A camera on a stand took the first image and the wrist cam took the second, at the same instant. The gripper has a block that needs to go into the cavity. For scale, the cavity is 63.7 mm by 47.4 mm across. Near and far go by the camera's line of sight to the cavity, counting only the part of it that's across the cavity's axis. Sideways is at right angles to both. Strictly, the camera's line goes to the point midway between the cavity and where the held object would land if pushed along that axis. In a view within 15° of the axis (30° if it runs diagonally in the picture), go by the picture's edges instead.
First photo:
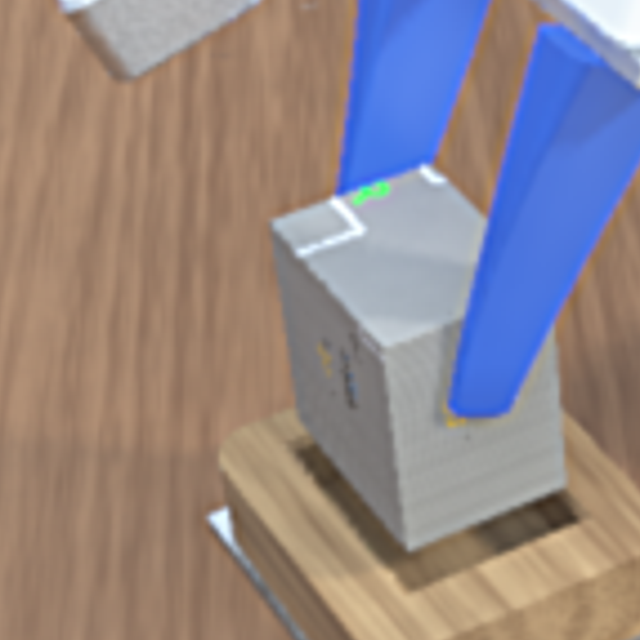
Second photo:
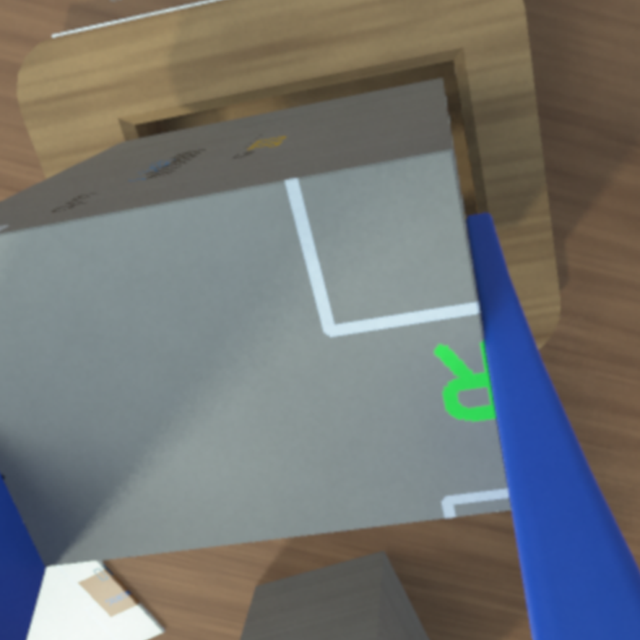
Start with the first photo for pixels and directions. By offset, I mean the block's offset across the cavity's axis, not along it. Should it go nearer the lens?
No

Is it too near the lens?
Yes
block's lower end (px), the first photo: (429, 452)
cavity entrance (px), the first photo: (434, 479)
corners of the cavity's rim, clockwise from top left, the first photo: (292, 445), (457, 380), (581, 515), (408, 588)
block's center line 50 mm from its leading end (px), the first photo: (411, 290)
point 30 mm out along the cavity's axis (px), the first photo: (423, 385)
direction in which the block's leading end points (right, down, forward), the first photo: [0.05, 0.79, 0.61]
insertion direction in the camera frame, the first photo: [0.05, 0.79, 0.61]
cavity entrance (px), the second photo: (316, 212)
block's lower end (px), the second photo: (306, 224)
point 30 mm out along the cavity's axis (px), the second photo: (289, 265)
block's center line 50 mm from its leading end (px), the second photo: (243, 343)
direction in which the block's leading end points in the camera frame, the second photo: [0.05, -0.38, 0.92]
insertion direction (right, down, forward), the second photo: [0.05, -0.38, 0.92]
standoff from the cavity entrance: 9.2 mm
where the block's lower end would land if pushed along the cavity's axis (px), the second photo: (313, 210)
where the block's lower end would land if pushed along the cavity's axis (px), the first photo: (433, 481)

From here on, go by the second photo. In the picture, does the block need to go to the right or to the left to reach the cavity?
It needs to go to the right.

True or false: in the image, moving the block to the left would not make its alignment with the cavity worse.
False
